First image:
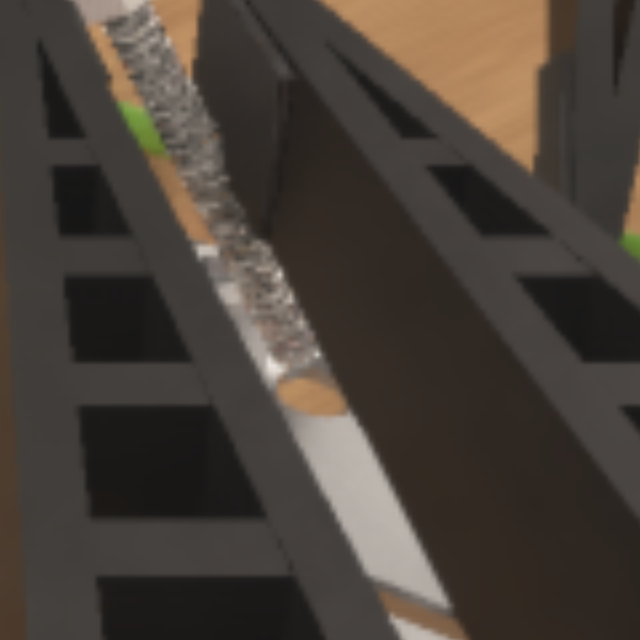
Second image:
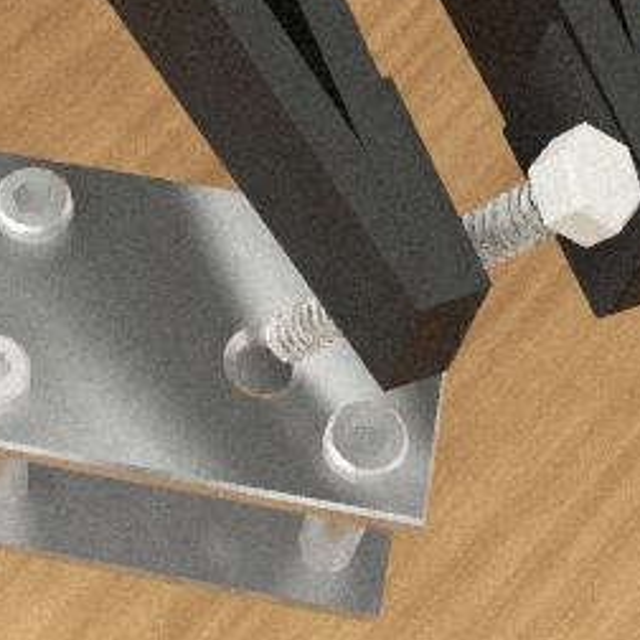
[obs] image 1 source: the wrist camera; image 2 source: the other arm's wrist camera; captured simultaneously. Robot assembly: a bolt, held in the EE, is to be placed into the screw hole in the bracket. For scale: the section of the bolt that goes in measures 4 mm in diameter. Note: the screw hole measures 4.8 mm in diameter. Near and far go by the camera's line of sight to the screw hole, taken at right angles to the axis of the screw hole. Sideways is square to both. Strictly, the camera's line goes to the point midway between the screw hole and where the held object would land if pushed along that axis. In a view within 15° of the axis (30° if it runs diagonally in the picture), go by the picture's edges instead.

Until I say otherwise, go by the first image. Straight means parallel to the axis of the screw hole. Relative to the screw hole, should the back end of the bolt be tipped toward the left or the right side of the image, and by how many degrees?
Toward the right side, 31 degrees

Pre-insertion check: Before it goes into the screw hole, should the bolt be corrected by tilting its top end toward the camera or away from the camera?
Its top end should be tilted 5° toward the camera.

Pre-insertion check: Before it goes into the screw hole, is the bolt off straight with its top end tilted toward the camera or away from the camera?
Its top end is tilted 5° away from the camera.

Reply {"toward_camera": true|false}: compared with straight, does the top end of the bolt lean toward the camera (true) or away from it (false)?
{"toward_camera": false}

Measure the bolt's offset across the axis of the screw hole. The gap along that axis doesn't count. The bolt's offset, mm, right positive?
-1 mm

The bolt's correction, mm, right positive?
1 mm

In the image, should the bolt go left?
No
